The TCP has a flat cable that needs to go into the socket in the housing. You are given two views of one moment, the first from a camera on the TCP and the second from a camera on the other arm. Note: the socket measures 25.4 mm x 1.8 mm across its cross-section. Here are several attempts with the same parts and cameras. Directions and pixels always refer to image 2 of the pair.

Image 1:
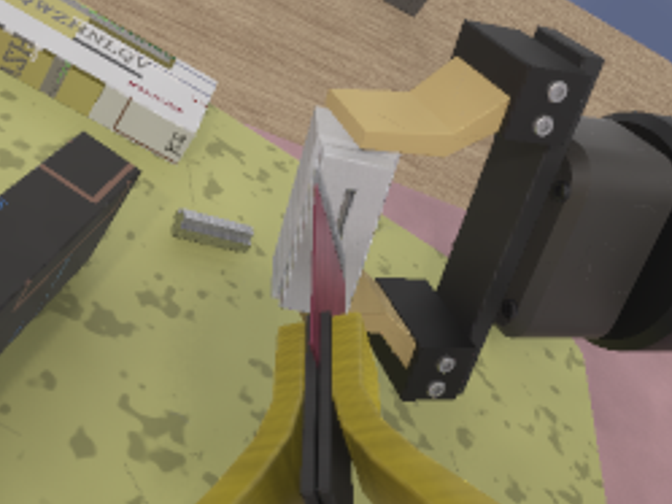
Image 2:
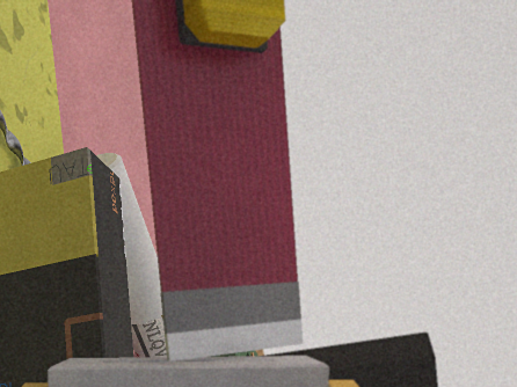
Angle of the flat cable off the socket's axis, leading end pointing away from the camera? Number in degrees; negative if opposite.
-1

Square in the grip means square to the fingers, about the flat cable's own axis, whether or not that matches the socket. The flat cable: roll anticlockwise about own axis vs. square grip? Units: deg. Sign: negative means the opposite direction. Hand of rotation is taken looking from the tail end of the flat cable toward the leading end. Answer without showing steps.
0

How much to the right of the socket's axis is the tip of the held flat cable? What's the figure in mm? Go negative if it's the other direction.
7.8

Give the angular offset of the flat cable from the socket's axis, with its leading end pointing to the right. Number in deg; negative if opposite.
5

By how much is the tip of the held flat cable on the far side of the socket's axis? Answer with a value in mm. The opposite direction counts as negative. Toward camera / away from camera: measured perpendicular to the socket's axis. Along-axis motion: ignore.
3.6

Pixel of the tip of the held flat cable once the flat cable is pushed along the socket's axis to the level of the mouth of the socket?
[238, 358]

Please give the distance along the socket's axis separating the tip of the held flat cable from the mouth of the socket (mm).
1.0 mm

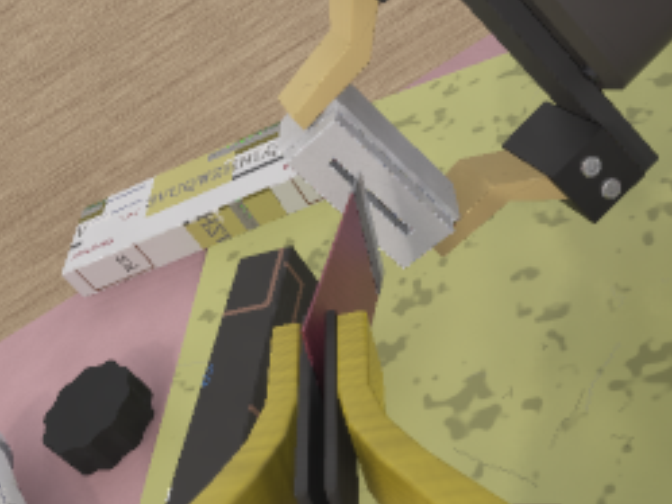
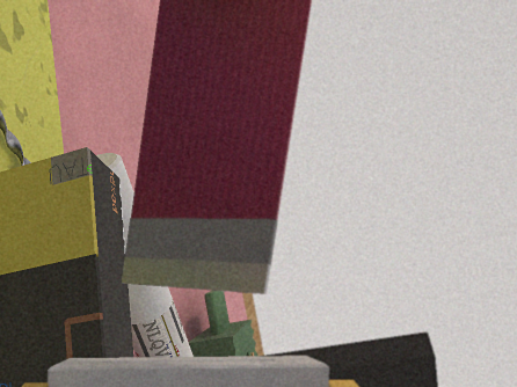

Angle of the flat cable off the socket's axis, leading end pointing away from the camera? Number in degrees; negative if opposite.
-5

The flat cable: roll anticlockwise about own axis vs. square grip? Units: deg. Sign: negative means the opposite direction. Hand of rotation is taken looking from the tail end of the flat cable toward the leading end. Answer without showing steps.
0

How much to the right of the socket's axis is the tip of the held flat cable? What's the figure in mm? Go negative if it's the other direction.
0.4

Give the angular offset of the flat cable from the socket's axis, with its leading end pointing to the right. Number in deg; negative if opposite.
-9

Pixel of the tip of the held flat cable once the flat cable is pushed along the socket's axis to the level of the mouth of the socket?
[189, 360]

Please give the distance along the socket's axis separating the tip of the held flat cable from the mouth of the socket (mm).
10.7 mm

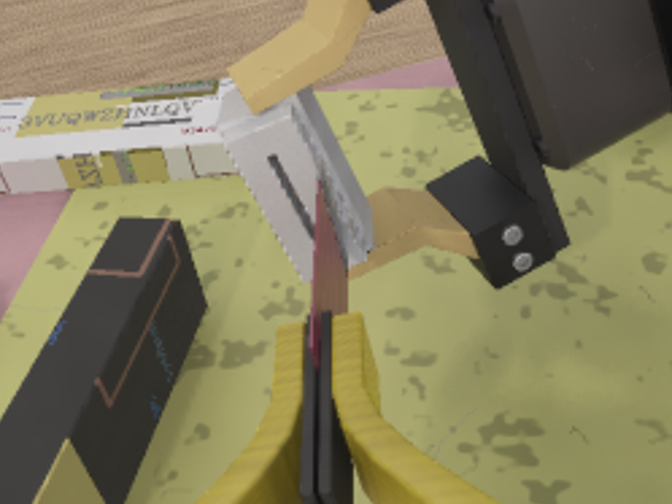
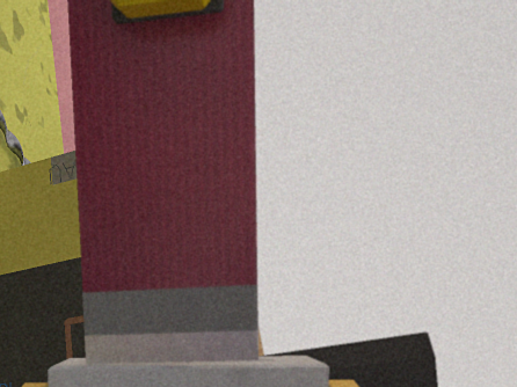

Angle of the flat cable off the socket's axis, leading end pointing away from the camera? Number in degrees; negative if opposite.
-1

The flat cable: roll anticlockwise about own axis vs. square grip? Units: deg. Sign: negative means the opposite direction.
0

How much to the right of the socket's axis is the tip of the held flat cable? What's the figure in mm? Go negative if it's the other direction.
-2.5

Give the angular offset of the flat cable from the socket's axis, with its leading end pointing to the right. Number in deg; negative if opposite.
1

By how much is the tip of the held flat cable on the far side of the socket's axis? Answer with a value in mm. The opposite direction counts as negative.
-7.1

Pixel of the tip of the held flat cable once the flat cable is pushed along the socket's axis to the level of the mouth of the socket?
[170, 365]

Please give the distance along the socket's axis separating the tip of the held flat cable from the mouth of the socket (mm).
0.5 mm

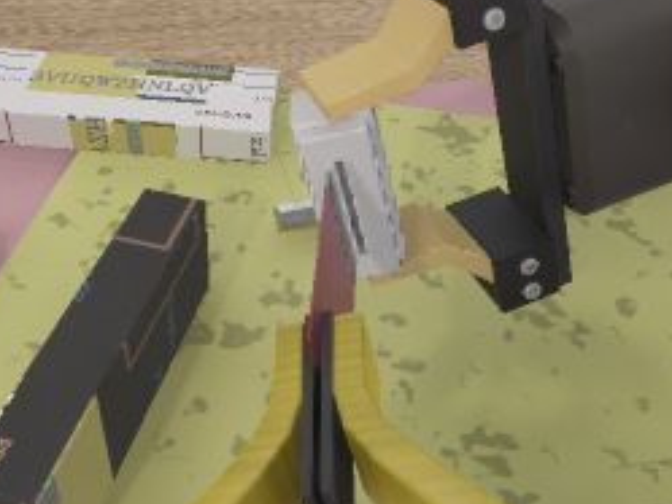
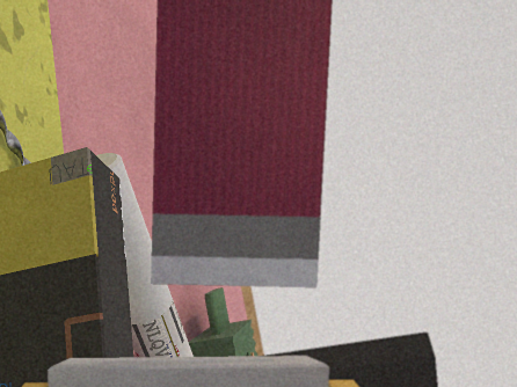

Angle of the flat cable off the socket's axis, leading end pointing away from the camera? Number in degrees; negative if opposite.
-3

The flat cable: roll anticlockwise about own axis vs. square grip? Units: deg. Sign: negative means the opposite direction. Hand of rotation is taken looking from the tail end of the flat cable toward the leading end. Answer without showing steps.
0

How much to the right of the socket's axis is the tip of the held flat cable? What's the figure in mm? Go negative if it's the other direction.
6.9

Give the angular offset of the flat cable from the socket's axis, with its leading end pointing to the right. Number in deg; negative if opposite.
-2

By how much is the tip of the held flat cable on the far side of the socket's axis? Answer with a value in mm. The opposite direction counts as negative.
0.9

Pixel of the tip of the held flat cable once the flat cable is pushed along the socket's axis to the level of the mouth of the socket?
[233, 360]

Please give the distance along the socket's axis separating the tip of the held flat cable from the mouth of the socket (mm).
11.0 mm

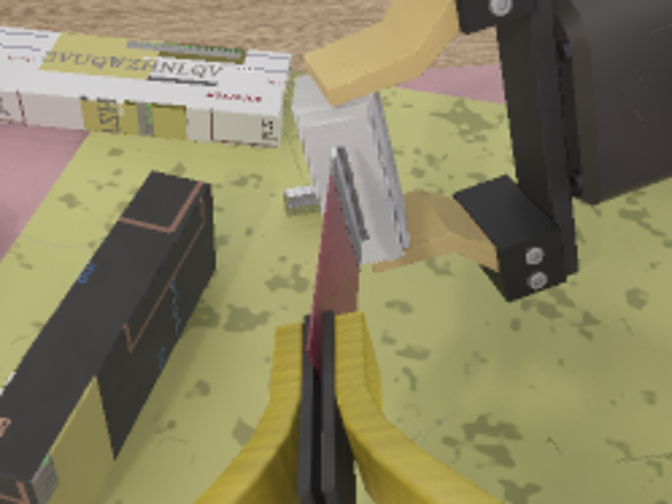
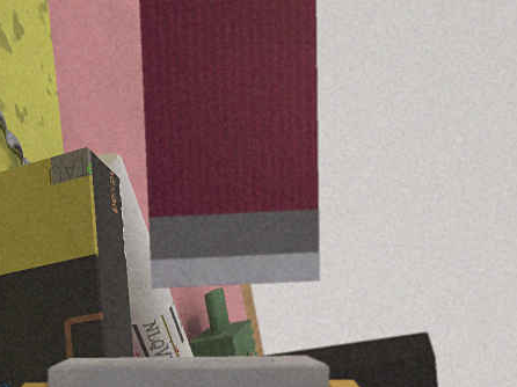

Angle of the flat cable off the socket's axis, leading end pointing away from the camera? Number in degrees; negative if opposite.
-3

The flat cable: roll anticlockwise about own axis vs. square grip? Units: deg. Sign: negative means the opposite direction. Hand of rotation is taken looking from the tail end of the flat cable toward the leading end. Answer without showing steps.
0

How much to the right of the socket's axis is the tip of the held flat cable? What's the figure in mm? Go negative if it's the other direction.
7.1

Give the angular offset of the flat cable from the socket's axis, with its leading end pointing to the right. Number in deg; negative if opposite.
2

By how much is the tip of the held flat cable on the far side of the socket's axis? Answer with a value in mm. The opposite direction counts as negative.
-0.2

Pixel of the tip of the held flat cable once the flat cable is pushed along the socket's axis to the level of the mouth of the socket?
[234, 360]

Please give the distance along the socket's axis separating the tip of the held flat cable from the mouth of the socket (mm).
11.1 mm

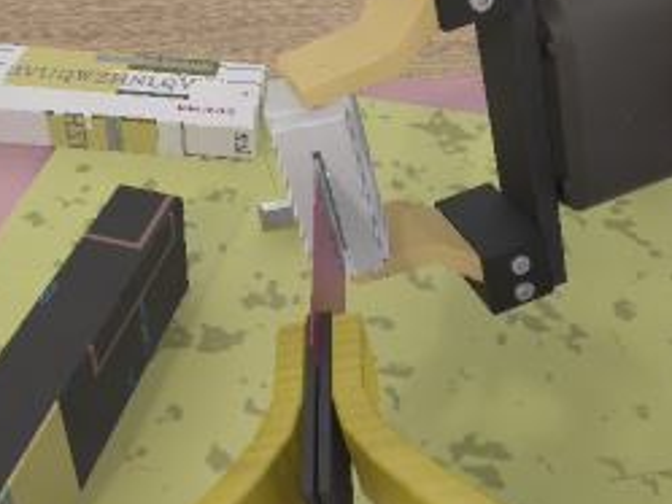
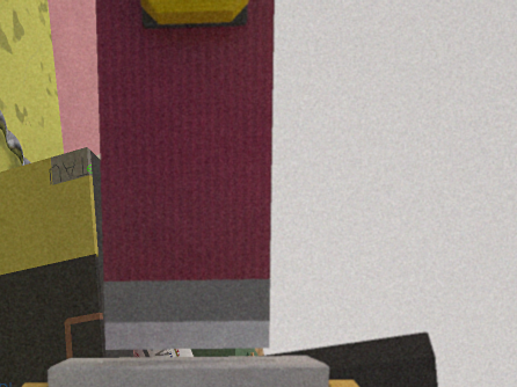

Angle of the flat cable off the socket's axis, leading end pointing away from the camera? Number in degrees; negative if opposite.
0

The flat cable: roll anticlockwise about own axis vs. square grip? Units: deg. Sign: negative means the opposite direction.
0

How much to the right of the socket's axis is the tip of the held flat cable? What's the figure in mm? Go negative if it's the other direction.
0.0

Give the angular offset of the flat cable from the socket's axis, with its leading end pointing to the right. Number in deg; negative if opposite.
0

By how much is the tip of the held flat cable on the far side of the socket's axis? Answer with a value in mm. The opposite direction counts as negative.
0.0

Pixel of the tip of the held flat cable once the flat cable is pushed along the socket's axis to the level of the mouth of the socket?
[187, 360]

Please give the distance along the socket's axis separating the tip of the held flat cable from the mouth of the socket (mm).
1.8 mm
